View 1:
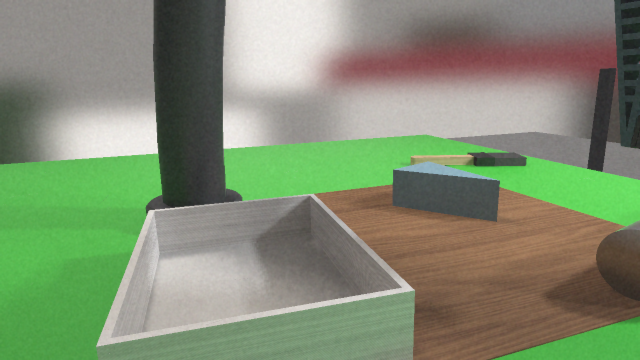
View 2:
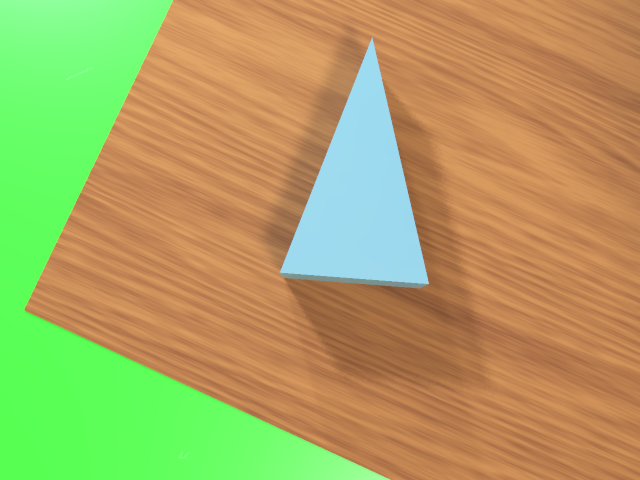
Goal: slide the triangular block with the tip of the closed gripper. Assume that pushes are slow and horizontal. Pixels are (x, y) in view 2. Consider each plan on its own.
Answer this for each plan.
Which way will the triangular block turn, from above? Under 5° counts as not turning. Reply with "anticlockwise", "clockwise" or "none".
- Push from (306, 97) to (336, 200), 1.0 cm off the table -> none
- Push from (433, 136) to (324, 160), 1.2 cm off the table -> anticlockwise
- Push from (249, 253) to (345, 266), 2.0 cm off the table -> anticlockwise
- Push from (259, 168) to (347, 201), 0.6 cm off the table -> none
